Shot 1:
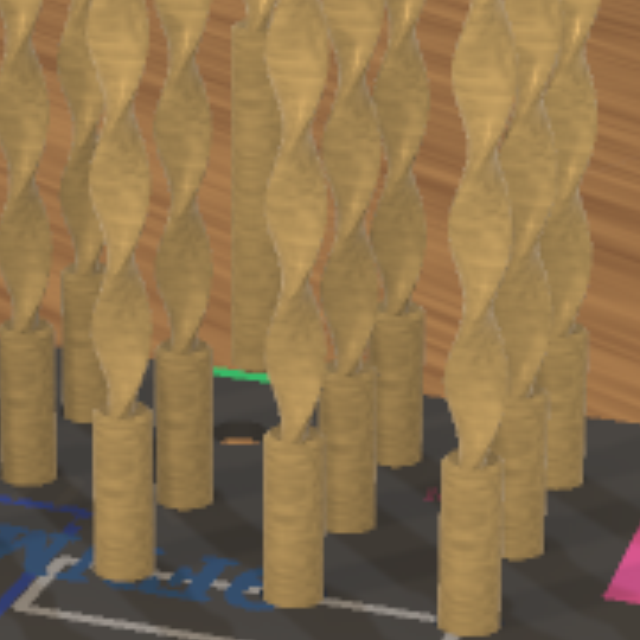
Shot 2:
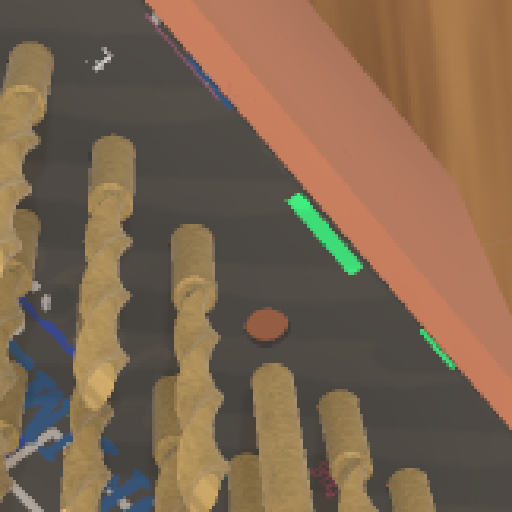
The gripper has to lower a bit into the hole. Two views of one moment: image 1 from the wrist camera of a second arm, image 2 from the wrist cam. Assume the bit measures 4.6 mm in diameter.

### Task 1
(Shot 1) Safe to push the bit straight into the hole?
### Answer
No. Move the bit 1.5 mm to the left and 2.1 mm further from the camera. Then slide it straight in.
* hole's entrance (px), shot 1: (239, 432)
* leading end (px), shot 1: (258, 365)
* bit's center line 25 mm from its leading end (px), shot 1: (258, 76)
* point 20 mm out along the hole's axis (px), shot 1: (239, 208)
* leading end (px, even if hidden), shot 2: (272, 379)
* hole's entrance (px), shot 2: (267, 328)
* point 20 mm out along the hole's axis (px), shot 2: (279, 421)
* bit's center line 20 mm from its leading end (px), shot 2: (285, 481)
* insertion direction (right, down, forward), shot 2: [0.01, -0.39, 0.92]
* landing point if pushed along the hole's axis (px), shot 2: (268, 348)
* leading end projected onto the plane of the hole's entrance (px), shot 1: (257, 442)
